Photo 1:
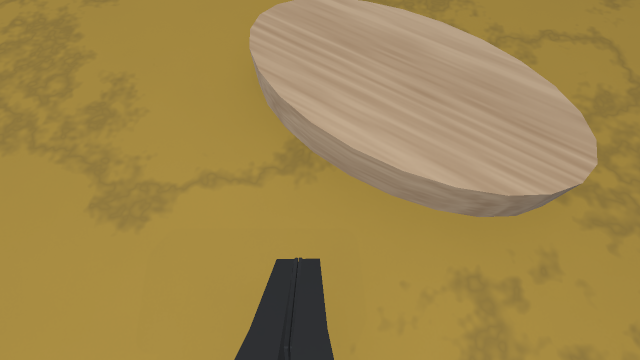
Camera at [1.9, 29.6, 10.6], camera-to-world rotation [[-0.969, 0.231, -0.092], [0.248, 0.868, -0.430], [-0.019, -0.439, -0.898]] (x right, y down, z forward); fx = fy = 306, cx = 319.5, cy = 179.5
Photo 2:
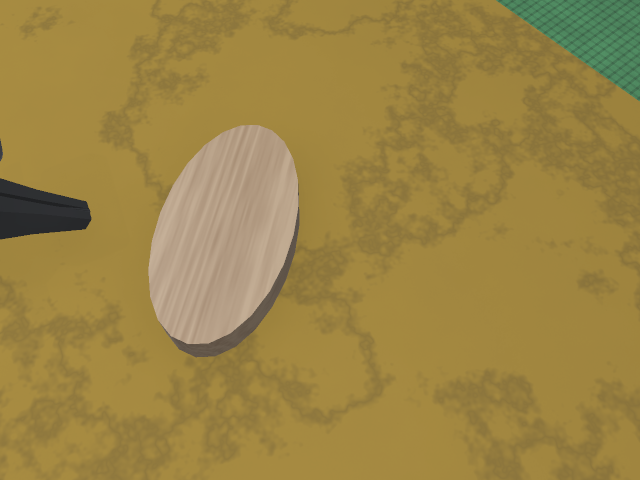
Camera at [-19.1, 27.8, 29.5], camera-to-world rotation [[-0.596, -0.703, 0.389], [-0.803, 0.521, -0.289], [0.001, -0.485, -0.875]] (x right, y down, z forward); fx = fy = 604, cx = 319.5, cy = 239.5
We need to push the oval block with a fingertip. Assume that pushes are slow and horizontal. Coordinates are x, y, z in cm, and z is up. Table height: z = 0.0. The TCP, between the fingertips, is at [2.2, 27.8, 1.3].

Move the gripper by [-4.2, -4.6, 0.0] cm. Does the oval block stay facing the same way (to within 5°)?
Yes
